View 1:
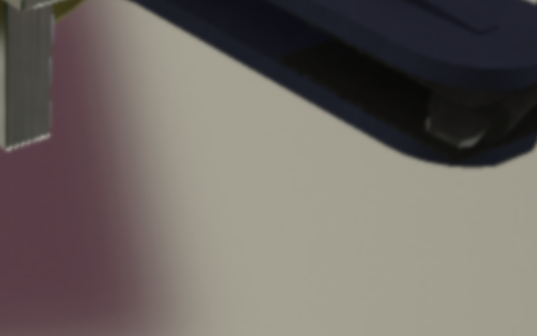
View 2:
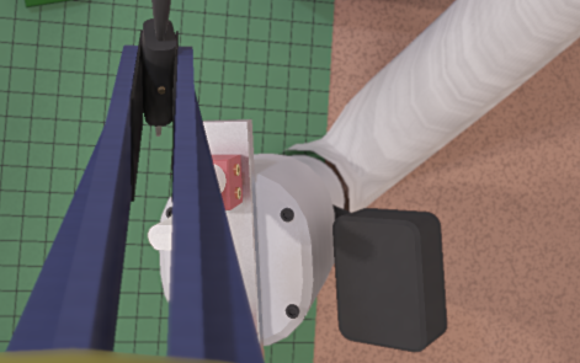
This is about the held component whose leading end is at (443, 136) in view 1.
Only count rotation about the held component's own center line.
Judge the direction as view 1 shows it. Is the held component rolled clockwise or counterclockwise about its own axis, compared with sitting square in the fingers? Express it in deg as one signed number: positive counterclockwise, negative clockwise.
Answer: -10
